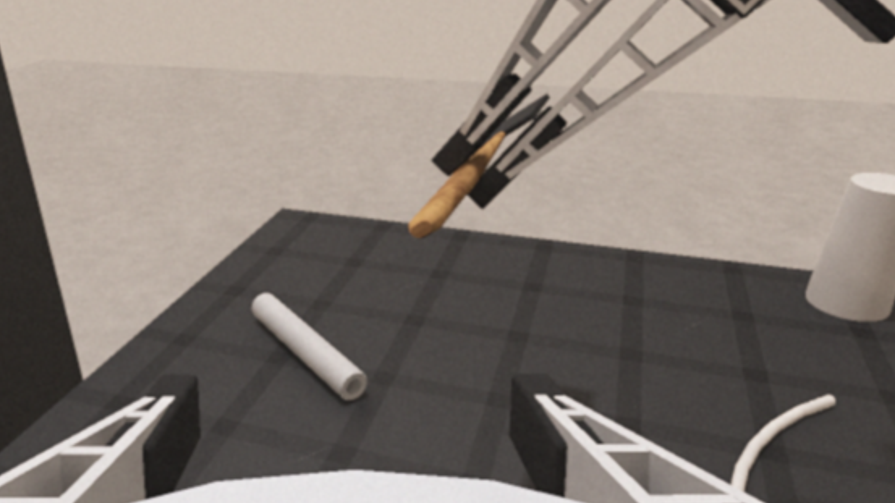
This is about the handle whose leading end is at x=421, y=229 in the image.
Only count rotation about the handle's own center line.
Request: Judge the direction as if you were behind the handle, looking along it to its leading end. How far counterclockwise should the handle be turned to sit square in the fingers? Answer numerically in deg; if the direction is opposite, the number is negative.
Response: -15

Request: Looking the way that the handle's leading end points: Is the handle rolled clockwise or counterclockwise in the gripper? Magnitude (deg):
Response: Counterclockwise, 15 deg

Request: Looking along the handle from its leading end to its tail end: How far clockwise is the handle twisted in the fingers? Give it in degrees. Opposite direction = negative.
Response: 15
